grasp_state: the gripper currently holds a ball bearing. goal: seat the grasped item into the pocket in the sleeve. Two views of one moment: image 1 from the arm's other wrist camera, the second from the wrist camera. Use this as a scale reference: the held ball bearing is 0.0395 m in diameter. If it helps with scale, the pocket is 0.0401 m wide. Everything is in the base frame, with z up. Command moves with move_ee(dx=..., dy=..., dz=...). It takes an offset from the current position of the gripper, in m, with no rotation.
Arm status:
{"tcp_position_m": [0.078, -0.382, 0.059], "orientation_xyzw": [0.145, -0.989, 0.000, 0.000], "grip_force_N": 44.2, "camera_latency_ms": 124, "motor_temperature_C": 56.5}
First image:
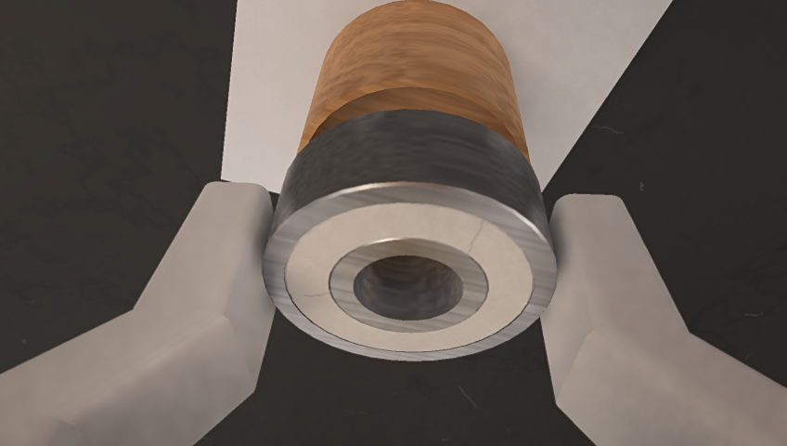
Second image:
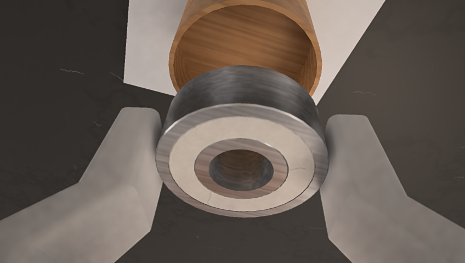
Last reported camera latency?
124 ms

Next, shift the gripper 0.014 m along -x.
move_ee(dx=-0.014, dy=0.000, dz=0.000)

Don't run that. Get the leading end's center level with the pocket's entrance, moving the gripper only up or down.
move_ee(dx=0.000, dy=0.000, dz=-0.015)
